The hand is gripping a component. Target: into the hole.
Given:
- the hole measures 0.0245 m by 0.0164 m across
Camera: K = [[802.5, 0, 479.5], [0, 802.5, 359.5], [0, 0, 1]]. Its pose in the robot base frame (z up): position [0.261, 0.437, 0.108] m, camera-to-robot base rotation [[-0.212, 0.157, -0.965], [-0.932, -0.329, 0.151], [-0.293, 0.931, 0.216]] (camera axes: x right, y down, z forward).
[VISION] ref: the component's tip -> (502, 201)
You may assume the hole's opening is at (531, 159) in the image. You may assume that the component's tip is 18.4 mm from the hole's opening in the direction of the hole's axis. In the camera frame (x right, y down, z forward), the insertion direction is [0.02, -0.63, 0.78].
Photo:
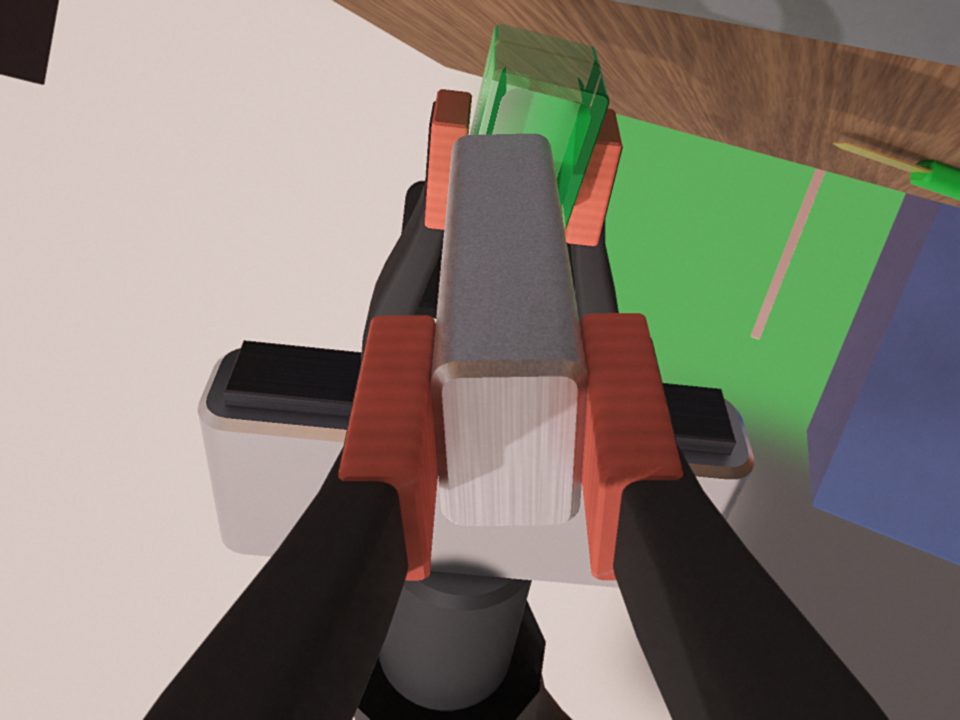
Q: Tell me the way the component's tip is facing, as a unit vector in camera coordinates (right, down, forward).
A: [0.01, -0.60, 0.80]

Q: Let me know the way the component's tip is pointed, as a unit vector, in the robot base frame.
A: [-0.87, 0.31, -0.39]

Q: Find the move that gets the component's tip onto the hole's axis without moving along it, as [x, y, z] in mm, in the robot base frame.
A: [-1.6, -5.3, -0.6]

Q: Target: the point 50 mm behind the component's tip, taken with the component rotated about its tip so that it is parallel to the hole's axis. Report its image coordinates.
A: (502, 404)

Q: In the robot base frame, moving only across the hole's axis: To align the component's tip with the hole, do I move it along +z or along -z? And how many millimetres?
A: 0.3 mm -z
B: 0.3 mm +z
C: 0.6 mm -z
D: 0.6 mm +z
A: C

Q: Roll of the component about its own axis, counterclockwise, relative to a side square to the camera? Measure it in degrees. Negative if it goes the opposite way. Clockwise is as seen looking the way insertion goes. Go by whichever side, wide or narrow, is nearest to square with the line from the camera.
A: -1

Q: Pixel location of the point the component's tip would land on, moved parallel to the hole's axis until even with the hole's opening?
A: (502, 153)

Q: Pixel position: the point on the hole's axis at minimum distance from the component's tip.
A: (534, 207)

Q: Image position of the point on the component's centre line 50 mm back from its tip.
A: (508, 393)

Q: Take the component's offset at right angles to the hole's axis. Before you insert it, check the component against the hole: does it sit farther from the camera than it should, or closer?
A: Closer

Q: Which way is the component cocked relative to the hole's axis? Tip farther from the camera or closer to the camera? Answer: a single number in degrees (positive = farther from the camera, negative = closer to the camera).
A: 2

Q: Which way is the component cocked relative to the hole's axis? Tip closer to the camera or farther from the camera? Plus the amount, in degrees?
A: farther, 2°

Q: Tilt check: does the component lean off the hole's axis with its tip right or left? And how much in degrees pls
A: left, 1°

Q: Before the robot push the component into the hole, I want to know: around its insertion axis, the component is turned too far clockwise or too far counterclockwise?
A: Too far counterclockwise

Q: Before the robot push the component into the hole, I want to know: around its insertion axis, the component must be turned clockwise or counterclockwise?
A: Clockwise

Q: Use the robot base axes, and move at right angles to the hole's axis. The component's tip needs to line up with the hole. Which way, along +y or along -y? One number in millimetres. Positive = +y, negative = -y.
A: -5.3
